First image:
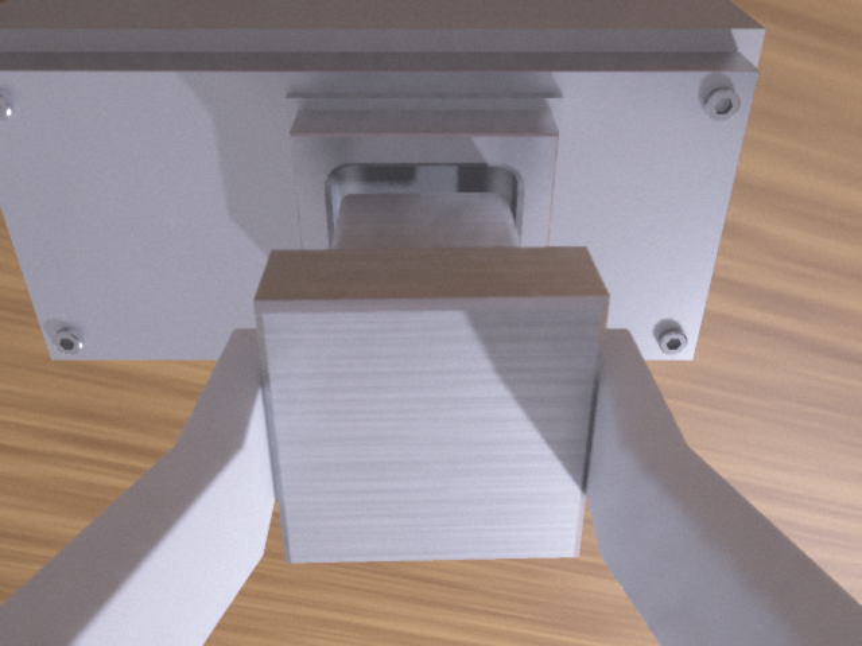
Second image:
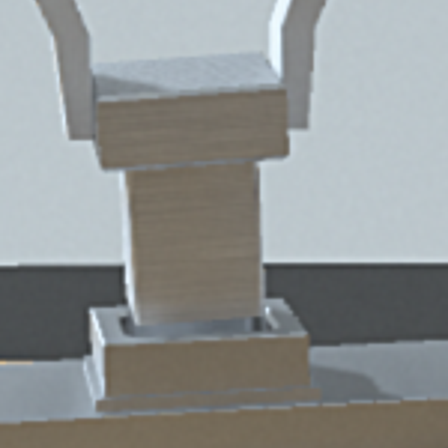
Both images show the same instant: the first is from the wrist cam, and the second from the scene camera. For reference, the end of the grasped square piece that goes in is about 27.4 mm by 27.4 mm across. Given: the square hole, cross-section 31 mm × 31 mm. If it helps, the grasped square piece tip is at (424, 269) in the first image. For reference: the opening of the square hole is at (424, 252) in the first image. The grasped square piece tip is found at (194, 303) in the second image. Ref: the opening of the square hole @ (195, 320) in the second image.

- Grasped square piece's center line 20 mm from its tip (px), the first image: (427, 326)
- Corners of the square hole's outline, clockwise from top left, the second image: (118, 311), (259, 303), (277, 329), (128, 337)
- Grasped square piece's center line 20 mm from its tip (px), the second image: (190, 212)
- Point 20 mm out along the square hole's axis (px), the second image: (192, 226)
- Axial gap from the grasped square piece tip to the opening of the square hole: 3.2 mm
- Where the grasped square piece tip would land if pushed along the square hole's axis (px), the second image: (195, 318)
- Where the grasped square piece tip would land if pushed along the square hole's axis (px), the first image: (424, 260)
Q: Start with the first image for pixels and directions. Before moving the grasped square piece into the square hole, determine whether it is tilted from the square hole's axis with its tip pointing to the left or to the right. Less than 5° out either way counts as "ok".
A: ok
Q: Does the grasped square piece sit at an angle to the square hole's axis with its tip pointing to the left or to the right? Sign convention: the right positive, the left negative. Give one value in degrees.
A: -1
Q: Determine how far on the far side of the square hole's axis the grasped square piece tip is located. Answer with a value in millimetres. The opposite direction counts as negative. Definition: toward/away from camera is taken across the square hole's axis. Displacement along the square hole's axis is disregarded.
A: 1.5
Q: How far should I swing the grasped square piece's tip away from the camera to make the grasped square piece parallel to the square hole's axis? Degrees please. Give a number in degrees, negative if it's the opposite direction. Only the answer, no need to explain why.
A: -5
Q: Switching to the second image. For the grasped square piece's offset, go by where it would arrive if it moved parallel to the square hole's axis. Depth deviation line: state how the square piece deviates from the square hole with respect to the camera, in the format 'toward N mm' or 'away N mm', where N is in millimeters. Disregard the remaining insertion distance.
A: away 1.5 mm
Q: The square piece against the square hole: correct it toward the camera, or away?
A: toward the camera
